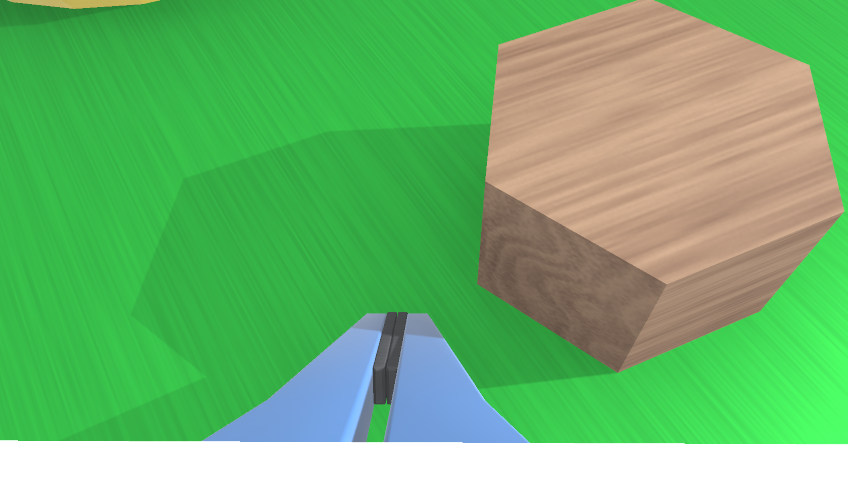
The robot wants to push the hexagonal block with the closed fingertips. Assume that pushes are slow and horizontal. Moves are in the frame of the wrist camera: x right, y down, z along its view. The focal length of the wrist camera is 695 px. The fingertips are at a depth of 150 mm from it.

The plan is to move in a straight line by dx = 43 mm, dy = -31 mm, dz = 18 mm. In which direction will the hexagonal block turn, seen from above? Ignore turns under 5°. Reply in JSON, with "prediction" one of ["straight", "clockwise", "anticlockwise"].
{"prediction": "clockwise"}

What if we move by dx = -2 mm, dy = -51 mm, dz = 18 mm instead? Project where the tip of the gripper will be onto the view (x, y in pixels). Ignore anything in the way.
(392, 106)

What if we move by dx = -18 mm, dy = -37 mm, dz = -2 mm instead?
(312, 154)

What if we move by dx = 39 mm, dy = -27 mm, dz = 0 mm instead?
(579, 203)
